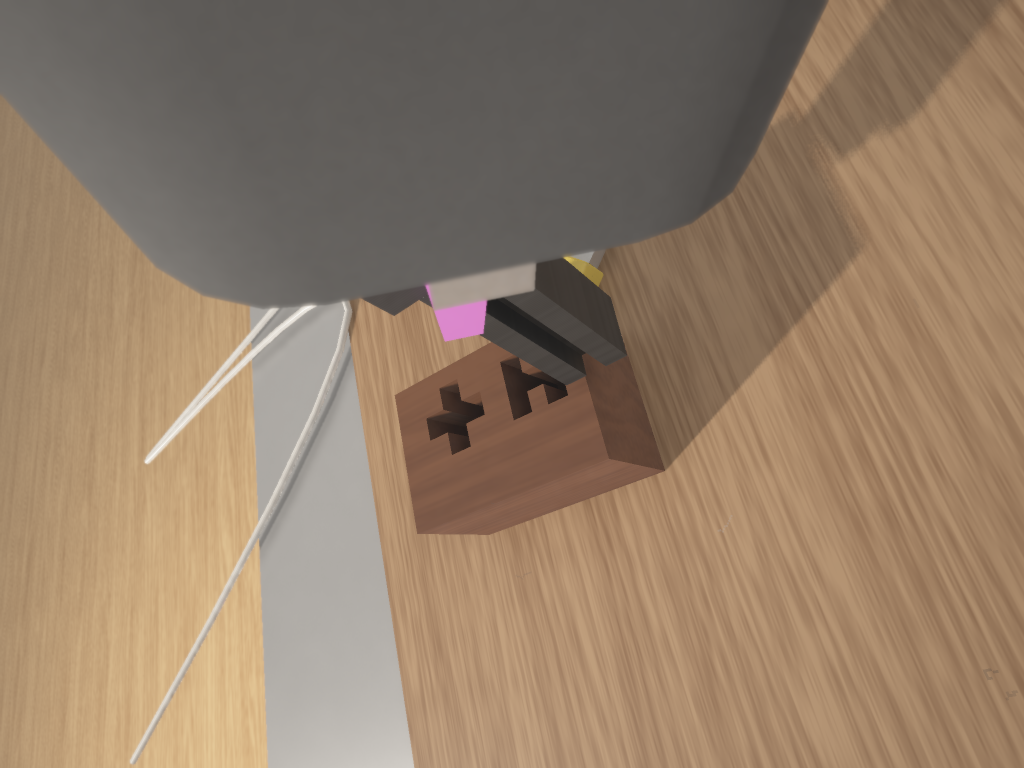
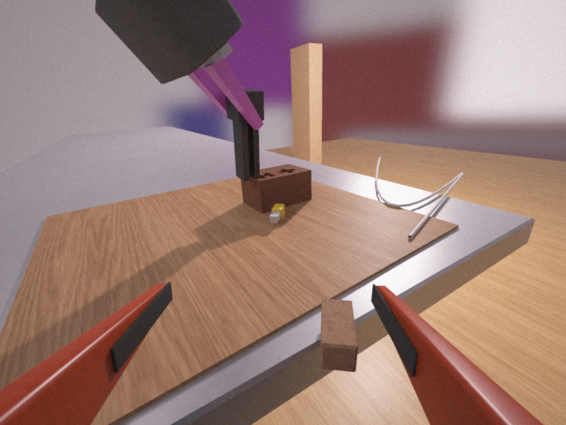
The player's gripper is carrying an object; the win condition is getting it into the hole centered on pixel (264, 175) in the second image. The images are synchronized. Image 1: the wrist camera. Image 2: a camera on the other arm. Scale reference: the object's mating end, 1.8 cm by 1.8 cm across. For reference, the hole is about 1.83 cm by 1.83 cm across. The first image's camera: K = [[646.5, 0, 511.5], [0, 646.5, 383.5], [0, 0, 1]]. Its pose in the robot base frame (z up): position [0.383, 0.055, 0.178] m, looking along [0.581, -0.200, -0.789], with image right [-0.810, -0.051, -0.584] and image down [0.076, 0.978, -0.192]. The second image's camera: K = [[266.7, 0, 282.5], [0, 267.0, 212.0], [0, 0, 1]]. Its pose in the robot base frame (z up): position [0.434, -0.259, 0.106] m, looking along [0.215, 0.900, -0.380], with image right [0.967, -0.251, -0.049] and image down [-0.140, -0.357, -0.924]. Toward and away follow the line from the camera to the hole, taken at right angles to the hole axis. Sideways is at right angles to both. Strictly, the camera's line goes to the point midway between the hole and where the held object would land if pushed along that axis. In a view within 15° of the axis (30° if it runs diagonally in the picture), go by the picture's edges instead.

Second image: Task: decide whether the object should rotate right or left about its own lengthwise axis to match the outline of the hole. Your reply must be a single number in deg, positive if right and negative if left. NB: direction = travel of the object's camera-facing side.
-1
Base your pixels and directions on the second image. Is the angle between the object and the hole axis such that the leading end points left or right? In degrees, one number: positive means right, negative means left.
-3
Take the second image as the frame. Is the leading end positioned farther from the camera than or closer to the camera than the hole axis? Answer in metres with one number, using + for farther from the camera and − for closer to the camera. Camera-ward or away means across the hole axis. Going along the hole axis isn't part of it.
-0.0101
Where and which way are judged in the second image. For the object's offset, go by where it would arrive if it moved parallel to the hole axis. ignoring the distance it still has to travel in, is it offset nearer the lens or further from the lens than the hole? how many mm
nearer the lens, 10.1 mm
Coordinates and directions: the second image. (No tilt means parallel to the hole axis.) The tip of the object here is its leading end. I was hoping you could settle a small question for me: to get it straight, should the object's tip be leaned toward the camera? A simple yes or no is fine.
Yes
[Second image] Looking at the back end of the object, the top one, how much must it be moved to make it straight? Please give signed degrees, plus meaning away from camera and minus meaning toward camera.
+7°
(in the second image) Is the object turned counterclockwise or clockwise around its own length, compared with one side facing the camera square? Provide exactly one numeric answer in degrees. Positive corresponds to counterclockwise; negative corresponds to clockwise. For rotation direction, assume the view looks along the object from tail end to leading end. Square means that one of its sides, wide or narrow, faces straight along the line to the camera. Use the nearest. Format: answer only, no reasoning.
27
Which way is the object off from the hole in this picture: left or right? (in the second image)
left
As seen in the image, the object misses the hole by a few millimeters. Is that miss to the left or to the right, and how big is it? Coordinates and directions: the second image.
To the left, 17.4 mm
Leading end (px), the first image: [588, 341]
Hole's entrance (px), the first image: [532, 377]
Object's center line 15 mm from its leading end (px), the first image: [556, 318]
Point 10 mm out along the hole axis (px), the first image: [511, 370]
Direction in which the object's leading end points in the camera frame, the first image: [0.60, 0.31, 0.73]
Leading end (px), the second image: [247, 176]
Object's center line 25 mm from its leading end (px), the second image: [246, 153]
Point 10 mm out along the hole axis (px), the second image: [263, 166]
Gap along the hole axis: 0.0024 m
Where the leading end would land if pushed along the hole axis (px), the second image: [248, 179]
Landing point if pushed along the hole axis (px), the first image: [593, 343]
